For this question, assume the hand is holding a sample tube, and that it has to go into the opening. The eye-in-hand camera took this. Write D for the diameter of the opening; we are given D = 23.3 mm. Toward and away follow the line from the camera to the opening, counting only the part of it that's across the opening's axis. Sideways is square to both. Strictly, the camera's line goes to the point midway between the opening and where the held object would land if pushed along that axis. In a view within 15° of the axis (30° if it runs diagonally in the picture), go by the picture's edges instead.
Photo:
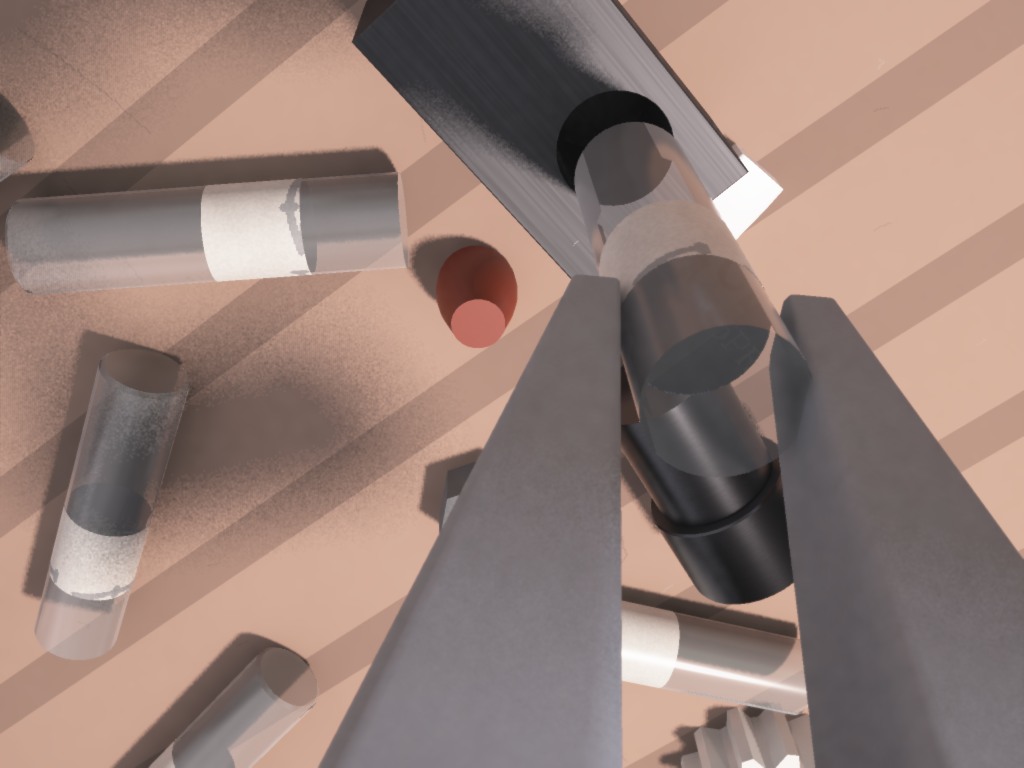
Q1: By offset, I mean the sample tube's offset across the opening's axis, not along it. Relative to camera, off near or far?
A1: Far
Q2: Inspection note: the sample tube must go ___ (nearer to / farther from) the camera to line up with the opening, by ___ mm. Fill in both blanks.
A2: Nearer to, 2.8 mm
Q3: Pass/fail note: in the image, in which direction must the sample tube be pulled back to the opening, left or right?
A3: Left
